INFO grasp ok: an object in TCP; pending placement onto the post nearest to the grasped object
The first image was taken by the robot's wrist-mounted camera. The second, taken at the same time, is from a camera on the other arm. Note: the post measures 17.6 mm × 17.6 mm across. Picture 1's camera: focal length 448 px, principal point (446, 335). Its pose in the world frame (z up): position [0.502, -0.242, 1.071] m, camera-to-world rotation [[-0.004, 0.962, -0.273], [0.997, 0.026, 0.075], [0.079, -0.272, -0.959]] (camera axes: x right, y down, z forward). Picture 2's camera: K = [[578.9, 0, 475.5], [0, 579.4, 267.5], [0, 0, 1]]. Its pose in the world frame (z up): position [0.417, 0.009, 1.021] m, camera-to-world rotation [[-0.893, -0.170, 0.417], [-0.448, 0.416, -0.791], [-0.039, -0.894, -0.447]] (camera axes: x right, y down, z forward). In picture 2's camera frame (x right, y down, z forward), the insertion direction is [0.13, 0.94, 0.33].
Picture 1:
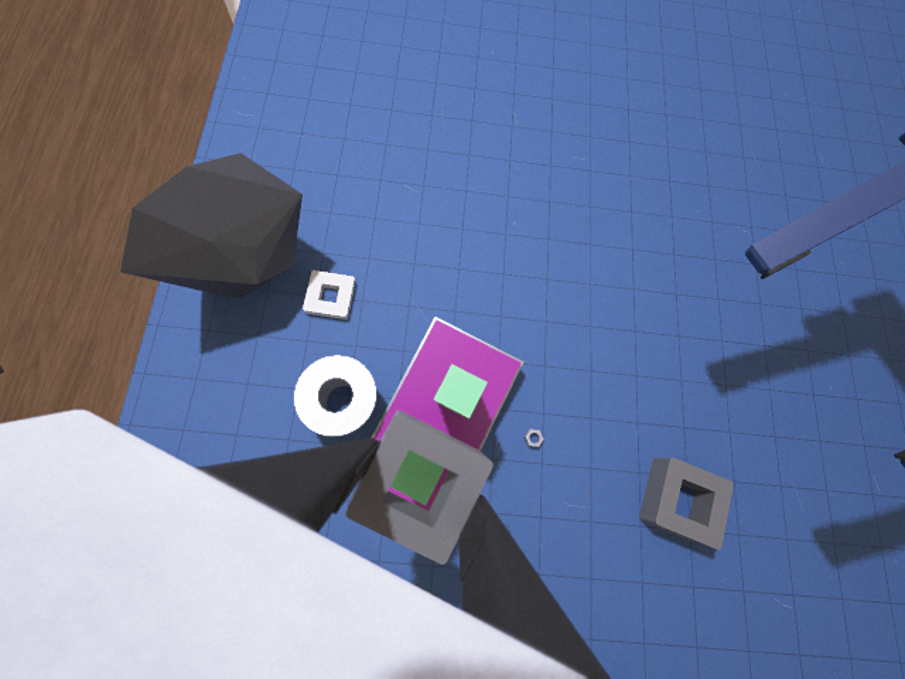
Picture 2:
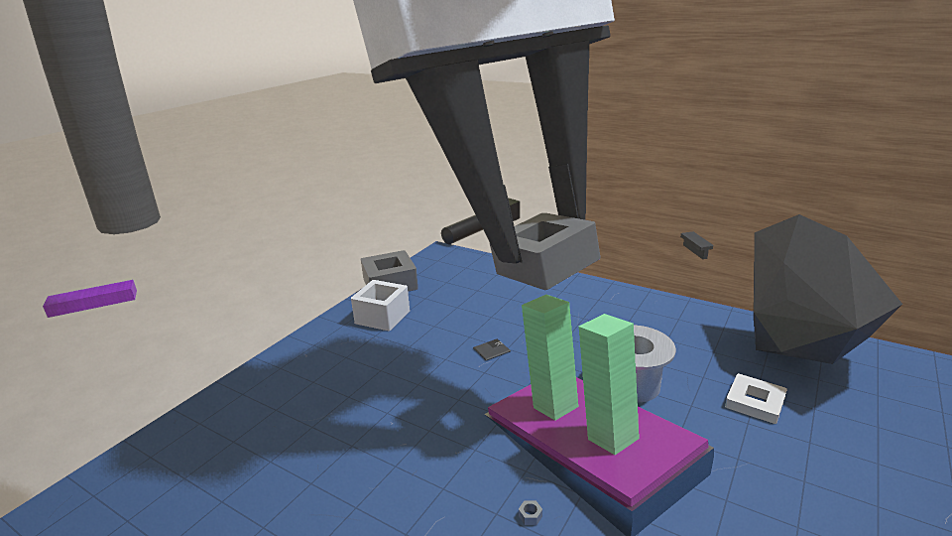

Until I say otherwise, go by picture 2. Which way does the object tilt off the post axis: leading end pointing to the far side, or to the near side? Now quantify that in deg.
Far side, 5°
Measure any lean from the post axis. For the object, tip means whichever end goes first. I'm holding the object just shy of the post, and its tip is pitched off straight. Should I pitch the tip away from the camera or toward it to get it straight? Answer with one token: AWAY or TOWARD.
TOWARD
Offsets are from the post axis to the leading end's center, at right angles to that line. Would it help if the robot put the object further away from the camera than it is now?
Yes
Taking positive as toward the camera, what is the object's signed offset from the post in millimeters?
+3.1 mm
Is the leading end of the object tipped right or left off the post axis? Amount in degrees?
Right, 5°
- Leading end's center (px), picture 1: (418, 476)
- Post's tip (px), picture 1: (416, 477)
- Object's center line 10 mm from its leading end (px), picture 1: (419, 482)
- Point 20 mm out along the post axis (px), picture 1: (413, 486)
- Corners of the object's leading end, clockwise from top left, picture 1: (397, 408), (484, 453), (439, 544), (349, 500)
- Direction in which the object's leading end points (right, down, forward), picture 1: [-0.11, 0.09, 0.99]
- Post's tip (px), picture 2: (545, 303)
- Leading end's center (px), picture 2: (547, 266)
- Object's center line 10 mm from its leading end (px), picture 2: (544, 248)
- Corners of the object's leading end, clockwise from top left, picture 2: (495, 273), (549, 245), (602, 258), (545, 291)
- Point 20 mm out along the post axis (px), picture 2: (541, 267)
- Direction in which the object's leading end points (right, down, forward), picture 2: [0.22, 0.89, 0.39]
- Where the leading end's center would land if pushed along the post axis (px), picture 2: (551, 305)
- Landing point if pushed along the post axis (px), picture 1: (421, 467)
